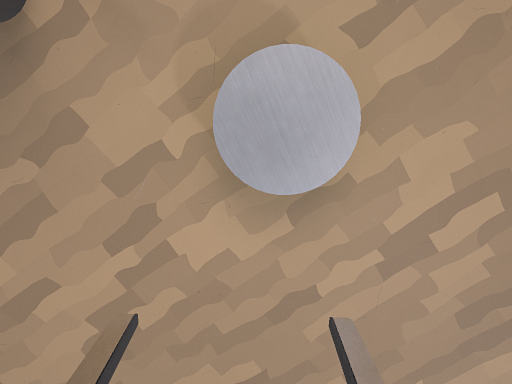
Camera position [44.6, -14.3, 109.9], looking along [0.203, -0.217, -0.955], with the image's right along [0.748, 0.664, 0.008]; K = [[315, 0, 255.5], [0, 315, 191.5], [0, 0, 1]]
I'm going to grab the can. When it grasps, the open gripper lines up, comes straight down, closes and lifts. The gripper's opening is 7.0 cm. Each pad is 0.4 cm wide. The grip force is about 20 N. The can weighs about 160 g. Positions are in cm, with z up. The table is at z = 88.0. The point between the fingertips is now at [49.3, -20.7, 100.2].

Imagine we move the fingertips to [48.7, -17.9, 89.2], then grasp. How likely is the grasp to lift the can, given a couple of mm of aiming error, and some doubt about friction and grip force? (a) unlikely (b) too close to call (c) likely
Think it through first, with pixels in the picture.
Open fingertips: [211, 176] and [314, 178]
Their height above the table: 1.2 cm
Way in: clear.
The fingers overlap it by 2.3 cm from their tips.
They only catch its edge, so the first finger pushes it aside.
Answer: a
